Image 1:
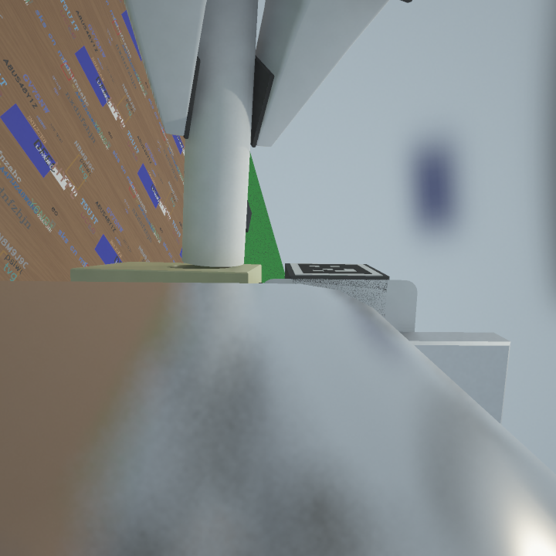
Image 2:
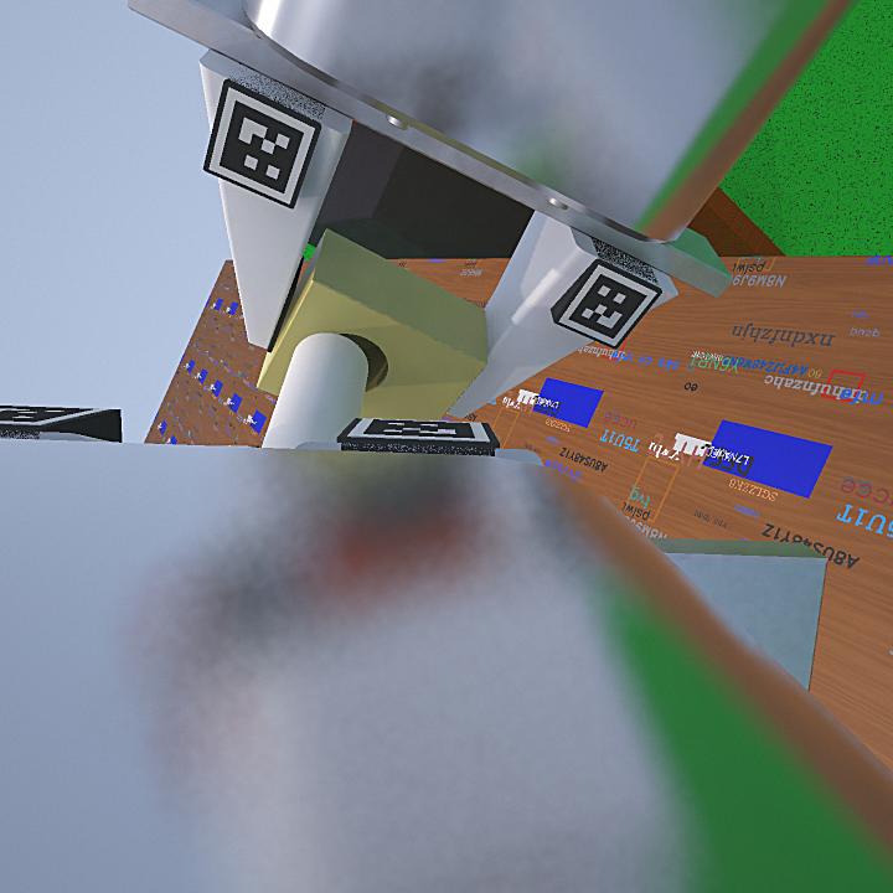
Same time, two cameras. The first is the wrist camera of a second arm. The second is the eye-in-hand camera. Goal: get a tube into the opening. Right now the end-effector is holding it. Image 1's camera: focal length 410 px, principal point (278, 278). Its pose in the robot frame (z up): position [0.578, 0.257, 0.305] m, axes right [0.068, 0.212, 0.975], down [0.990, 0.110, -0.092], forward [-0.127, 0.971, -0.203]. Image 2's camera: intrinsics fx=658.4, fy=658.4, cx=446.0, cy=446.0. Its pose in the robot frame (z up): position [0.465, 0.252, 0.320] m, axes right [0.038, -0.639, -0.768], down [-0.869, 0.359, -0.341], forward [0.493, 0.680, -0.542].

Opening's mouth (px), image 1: (198, 266)
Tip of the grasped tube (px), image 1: (213, 261)
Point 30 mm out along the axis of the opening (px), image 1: (198, 160)
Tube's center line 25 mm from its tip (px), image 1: (216, 173)
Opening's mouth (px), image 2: (349, 365)
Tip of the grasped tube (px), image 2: (330, 365)
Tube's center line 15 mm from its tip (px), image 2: (320, 404)
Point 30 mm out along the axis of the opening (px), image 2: (332, 459)
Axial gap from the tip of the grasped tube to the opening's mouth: 1.5 mm
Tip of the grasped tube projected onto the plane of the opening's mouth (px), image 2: (331, 361)
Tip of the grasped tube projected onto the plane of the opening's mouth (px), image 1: (213, 266)
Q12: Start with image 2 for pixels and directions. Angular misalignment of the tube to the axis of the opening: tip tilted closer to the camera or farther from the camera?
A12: Farther
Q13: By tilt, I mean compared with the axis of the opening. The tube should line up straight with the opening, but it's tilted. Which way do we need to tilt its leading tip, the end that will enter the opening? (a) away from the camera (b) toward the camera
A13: b
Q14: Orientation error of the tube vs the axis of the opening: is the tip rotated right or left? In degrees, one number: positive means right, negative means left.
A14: +1
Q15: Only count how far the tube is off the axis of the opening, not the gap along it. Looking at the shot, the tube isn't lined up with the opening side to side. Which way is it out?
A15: Left
